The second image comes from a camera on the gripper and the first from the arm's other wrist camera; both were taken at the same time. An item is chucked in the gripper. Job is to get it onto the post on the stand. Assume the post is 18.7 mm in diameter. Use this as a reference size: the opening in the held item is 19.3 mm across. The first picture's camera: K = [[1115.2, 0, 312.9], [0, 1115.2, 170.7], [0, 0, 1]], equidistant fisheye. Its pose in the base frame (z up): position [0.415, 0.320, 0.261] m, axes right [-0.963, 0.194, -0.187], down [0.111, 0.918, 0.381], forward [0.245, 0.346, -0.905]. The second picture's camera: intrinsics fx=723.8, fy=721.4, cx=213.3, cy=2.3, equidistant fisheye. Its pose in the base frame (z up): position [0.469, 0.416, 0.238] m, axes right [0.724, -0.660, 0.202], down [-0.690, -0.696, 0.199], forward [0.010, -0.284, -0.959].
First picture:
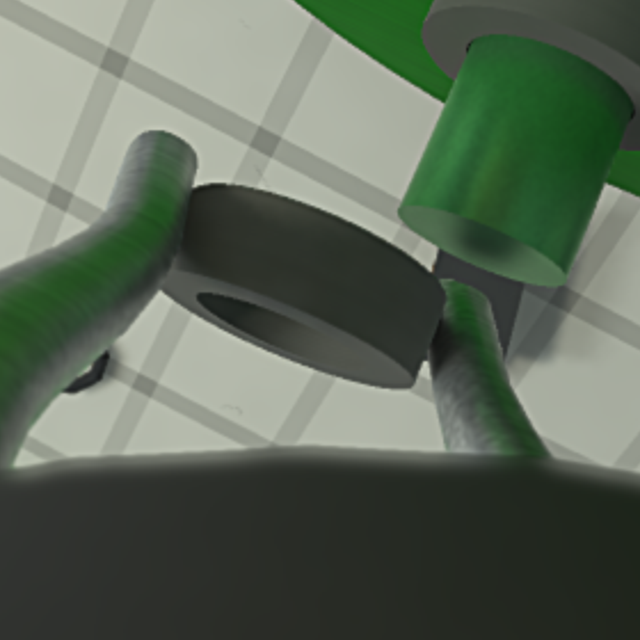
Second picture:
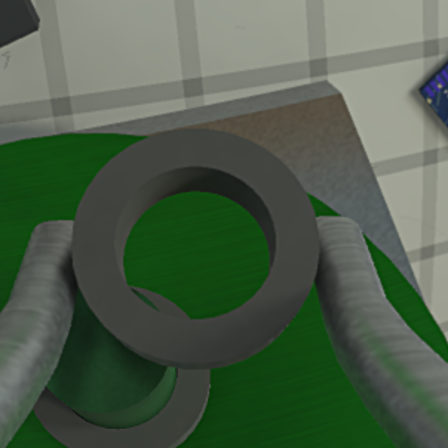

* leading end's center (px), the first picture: (316,249)
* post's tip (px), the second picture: (100,345)
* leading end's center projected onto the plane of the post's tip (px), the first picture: (339,198)
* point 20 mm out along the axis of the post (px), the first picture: (401,429)
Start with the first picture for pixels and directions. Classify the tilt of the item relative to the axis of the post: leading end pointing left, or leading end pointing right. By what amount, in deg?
2° left
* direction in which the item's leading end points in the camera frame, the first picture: [0.38, -0.87, 0.31]
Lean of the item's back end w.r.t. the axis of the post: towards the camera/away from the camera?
towards
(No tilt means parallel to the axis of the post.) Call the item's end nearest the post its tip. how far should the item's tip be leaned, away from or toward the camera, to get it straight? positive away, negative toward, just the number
-5°
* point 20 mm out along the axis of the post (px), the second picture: (78,307)
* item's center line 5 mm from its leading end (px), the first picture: (298,292)
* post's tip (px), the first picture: (481,247)
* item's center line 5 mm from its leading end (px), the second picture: (195,250)
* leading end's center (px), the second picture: (196,259)
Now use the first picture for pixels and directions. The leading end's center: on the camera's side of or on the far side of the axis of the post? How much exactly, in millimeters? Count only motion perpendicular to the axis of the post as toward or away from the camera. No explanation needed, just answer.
6 mm to the far side
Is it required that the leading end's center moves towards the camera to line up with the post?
yes
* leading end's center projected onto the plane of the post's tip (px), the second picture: (196,273)
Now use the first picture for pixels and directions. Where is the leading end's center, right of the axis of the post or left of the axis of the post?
left
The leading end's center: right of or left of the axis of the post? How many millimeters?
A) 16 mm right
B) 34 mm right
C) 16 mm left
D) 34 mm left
C
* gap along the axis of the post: 6 mm
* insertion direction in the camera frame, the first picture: [0.42, -0.88, 0.22]
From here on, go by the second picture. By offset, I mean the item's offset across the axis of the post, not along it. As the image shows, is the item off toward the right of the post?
Yes
